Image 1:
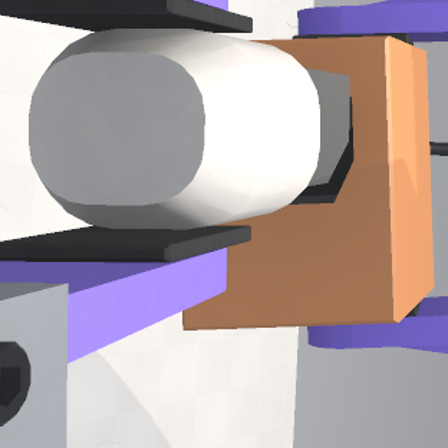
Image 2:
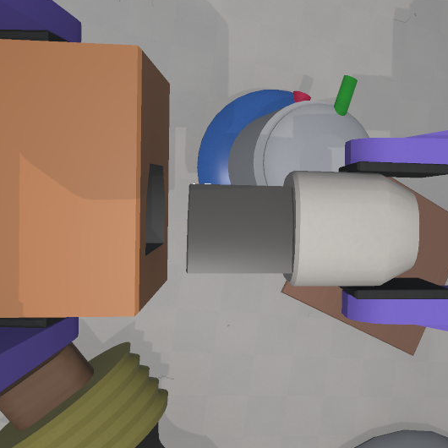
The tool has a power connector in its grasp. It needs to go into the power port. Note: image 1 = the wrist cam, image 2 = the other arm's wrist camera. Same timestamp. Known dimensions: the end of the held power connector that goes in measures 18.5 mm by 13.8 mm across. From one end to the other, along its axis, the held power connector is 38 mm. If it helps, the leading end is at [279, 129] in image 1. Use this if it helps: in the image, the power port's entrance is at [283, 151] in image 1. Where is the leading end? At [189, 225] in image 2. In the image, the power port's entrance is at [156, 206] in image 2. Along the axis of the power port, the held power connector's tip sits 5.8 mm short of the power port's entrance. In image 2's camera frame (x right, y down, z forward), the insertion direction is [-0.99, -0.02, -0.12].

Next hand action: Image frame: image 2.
Tilt the power connector's rear end 3.4° to the near side, pivoting on its leading end. Twist it 2.1° counterclockwise, as seen from its rear end. Shift the power connector 3.1 mm toward the top of the picture and 1.3 mm to the far side. Then slide it straight in.

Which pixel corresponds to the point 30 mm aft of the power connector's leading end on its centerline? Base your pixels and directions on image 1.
[159, 128]

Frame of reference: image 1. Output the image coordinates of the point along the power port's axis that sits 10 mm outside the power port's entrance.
[256, 154]

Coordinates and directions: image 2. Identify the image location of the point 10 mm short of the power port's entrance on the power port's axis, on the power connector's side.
[216, 207]

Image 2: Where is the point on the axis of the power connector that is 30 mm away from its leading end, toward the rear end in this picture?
[362, 228]

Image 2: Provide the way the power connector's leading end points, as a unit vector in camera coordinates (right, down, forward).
[-0.98, -0.02, -0.18]

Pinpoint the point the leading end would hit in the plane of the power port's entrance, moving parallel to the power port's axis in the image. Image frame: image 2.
[154, 225]

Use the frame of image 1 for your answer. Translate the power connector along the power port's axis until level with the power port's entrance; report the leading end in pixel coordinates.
[293, 128]
